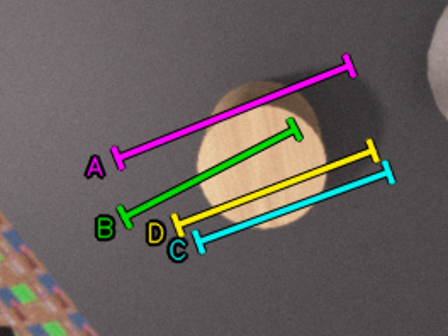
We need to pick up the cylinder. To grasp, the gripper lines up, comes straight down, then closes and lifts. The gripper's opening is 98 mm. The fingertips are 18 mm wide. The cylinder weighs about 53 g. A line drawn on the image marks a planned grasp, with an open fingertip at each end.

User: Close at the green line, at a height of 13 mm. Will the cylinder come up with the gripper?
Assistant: No.
